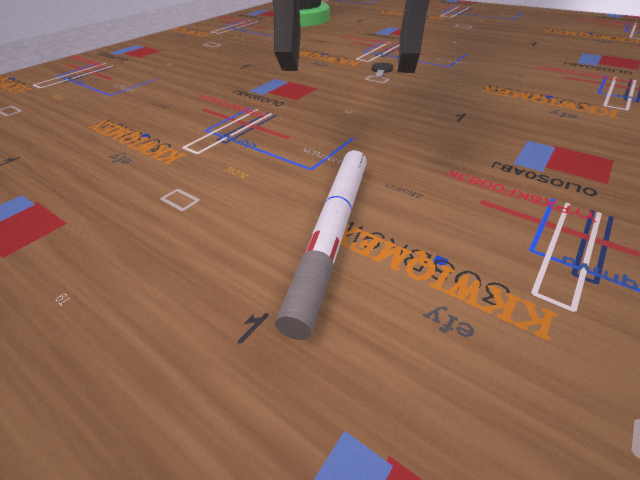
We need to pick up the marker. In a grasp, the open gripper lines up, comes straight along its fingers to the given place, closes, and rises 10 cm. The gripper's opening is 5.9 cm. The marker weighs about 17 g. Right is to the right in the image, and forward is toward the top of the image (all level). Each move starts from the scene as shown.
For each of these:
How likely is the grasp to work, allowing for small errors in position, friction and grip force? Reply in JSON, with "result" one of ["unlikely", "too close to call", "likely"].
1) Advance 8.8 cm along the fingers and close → {"result": "likely"}
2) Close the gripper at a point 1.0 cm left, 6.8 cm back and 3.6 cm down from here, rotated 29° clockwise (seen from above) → {"result": "unlikely"}
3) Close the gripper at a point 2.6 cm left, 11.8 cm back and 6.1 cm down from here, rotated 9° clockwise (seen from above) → {"result": "likely"}
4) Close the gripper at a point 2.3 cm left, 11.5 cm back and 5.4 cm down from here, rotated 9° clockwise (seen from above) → {"result": "unlikely"}
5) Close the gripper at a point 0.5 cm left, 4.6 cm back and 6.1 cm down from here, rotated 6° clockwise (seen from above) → {"result": "likely"}
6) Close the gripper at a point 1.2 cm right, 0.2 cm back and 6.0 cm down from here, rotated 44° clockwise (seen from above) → {"result": "unlikely"}
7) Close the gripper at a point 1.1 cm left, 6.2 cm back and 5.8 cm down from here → {"result": "too close to call"}
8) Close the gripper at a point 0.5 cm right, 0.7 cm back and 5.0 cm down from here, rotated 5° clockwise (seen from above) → {"result": "unlikely"}
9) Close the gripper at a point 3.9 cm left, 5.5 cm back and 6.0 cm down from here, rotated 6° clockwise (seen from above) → {"result": "unlikely"}
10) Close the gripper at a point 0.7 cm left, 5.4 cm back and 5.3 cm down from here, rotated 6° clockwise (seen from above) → {"result": "unlikely"}
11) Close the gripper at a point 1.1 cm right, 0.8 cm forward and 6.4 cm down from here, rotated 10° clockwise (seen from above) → {"result": "unlikely"}
